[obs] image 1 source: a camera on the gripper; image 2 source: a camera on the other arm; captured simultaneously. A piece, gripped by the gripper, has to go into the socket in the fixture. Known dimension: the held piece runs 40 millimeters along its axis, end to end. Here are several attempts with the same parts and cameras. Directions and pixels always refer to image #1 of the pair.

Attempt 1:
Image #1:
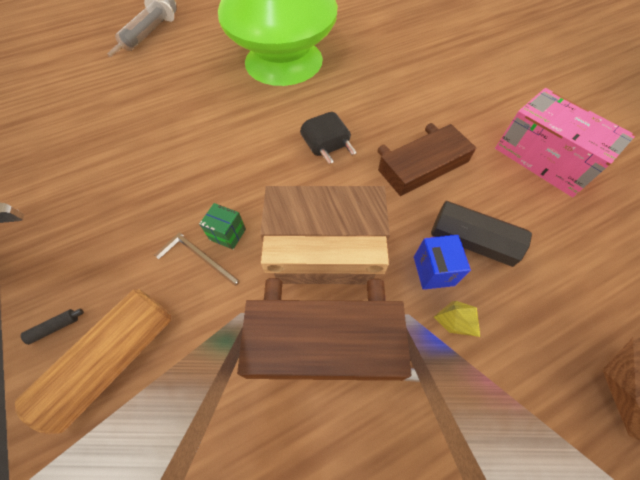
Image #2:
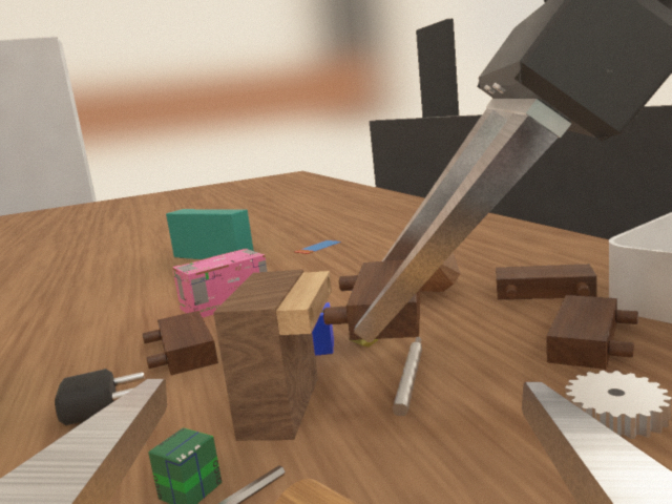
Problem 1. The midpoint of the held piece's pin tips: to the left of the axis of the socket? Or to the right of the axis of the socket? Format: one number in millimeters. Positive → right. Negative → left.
0

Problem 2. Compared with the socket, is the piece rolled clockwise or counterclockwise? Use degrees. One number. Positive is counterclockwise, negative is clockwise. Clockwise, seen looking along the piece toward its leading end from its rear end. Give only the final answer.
0.0
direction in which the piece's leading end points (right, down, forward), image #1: [0.01, -0.88, 0.48]
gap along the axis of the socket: 6 mm

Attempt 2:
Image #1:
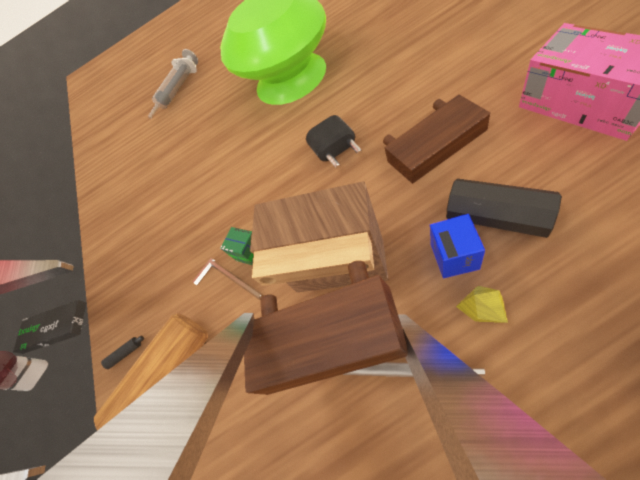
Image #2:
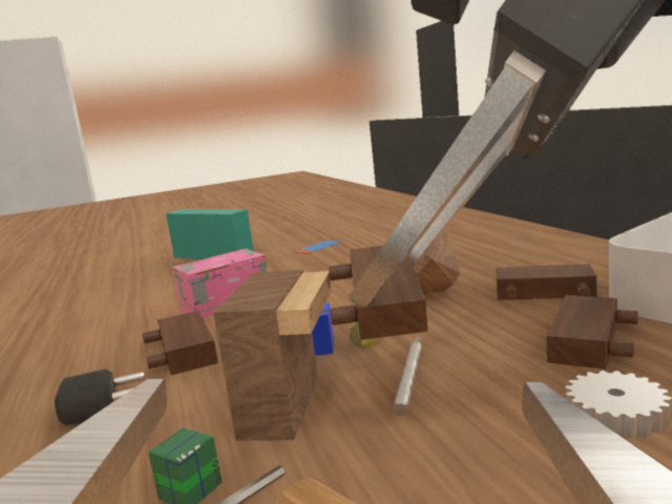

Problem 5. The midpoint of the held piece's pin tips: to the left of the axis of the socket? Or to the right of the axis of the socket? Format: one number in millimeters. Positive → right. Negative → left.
-1

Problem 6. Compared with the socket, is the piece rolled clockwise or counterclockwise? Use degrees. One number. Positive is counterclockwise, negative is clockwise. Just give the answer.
8.4
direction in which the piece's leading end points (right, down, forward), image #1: [-0.17, -0.83, 0.54]
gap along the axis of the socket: 5 mm
